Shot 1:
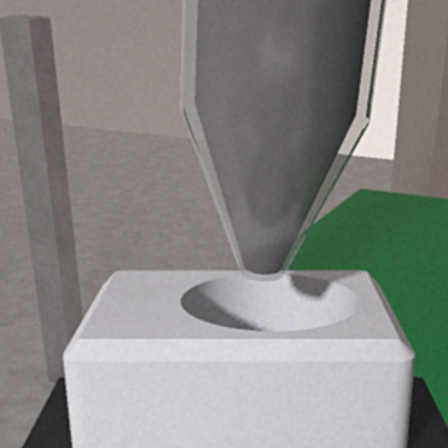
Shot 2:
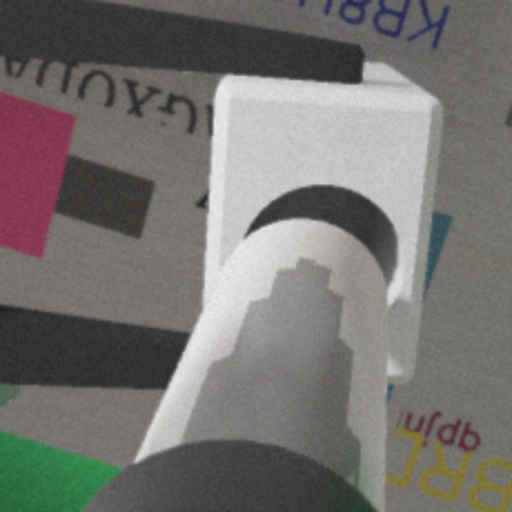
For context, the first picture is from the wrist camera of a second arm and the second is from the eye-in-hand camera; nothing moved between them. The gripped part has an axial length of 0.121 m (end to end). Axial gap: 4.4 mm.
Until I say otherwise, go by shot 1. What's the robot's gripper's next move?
Swing the gripped part's back end 4° left and 5° away from the camera, pivoting on its tip. Move the gripped part 1.1 mm right and 1.9 mm away from the camera. Then push it straight in.
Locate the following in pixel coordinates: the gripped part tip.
x=262, y=273
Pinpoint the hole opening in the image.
x=269, y=299
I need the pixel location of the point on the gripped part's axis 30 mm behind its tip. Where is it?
x=280, y=40
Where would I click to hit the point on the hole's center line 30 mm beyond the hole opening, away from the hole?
x=272, y=76
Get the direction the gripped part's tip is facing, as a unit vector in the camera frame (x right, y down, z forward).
[-0.07, 0.88, 0.47]
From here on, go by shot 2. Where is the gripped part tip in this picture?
x=310, y=266
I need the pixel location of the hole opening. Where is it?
x=320, y=269
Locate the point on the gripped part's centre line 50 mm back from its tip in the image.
x=285, y=373
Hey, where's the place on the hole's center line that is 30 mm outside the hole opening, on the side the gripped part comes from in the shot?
x=330, y=313
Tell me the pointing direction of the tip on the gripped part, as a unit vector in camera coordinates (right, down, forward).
[0.10, -0.41, 0.91]
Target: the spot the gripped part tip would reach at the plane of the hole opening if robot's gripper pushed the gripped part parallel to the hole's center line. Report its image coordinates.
x=309, y=260
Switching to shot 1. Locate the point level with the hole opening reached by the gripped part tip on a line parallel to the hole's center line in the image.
x=261, y=303
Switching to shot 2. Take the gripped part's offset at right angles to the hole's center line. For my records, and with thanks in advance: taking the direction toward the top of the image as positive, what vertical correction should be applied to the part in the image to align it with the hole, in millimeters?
-1.3 mm
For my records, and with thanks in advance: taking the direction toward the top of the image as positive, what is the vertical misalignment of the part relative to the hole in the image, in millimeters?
+1.3 mm
